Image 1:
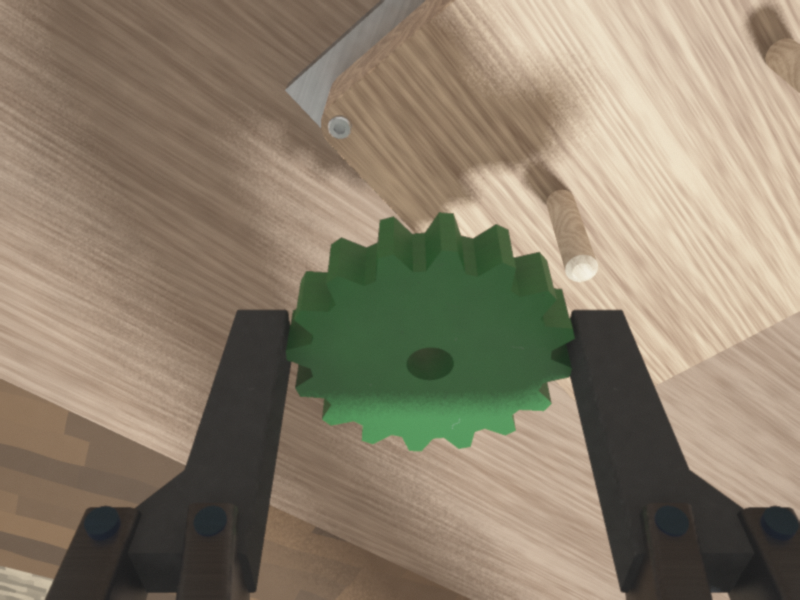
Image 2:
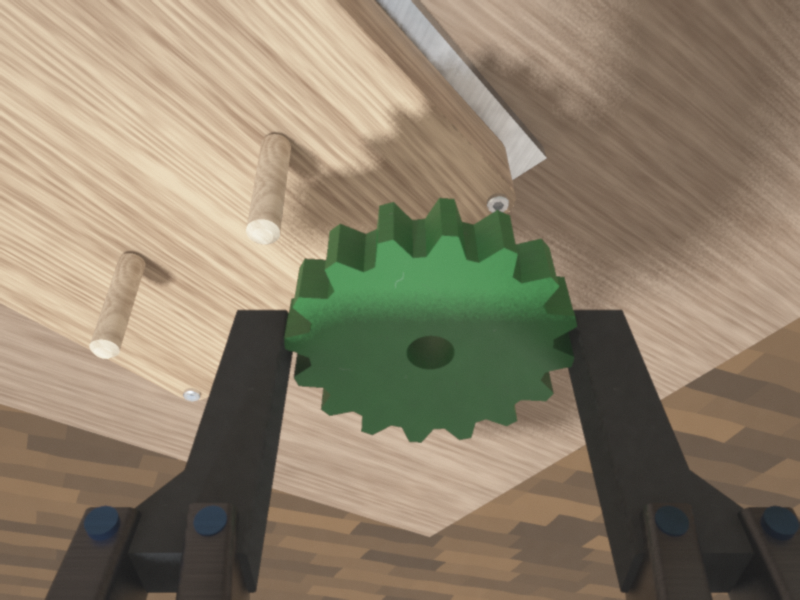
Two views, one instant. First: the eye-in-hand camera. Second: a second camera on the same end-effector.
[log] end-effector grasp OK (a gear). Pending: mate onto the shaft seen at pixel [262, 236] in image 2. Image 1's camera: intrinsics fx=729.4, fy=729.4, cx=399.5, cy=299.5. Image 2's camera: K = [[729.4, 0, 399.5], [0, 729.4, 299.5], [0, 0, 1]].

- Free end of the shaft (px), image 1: [582, 271]
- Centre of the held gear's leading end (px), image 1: [428, 324]
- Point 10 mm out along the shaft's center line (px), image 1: [590, 297]
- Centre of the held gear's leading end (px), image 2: [428, 312]
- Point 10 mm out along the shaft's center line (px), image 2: [257, 269]
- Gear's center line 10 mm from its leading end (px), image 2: [430, 349]
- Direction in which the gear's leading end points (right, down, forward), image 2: [0.00, -0.66, 0.75]
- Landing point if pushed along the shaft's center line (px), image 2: [423, 238]
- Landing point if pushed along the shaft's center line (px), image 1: [428, 264]
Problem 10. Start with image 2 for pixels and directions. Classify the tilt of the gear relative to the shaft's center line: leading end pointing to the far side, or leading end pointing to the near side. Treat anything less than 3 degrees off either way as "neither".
Far side
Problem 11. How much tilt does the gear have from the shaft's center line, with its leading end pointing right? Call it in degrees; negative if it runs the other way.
2
